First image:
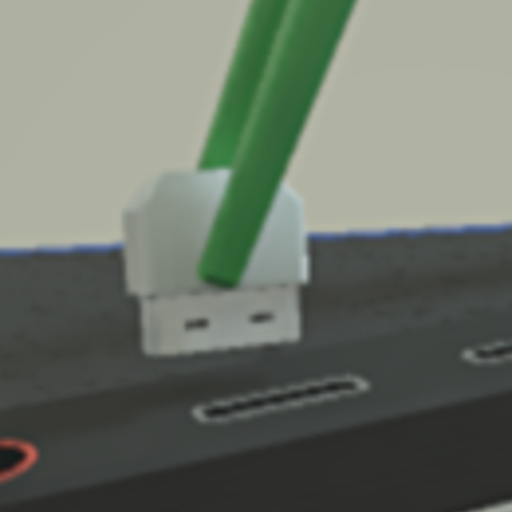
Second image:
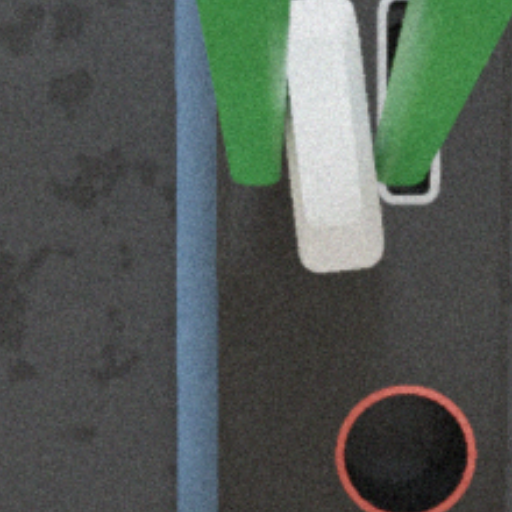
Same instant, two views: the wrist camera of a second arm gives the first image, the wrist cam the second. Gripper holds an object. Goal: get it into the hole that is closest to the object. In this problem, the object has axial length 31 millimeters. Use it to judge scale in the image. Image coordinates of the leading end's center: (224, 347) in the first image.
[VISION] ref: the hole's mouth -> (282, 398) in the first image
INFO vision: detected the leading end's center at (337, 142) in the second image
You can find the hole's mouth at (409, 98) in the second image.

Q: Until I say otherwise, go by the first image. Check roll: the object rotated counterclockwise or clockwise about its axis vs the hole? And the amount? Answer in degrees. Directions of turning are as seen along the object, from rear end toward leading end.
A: 7° counterclockwise

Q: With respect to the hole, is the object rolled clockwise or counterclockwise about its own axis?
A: counterclockwise

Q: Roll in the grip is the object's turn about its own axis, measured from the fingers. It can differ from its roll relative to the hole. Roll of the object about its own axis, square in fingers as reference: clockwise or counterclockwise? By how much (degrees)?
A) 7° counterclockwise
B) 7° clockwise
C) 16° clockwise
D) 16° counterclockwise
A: A

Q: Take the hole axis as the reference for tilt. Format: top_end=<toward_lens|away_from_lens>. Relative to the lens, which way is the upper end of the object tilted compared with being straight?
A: top_end=away_from_lens

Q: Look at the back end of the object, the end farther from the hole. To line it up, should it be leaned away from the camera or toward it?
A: Toward it

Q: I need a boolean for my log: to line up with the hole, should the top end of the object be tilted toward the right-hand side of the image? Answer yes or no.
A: no

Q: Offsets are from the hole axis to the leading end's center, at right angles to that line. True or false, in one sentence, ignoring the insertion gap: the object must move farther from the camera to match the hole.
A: False, it must not move farther from the camera.

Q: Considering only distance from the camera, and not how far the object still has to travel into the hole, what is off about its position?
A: It is too far from the camera
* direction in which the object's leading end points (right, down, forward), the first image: [0.04, 0.98, 0.17]
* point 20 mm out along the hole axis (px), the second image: (432, 99)
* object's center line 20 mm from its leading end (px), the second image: (329, 135)
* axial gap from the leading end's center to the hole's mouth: 8 mm
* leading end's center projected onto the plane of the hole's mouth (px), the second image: (333, 139)
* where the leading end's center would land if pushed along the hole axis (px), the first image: (229, 389)

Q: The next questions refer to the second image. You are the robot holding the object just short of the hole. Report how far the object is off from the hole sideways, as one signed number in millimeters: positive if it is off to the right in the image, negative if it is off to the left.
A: -11 mm

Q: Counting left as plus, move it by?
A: -11 mm
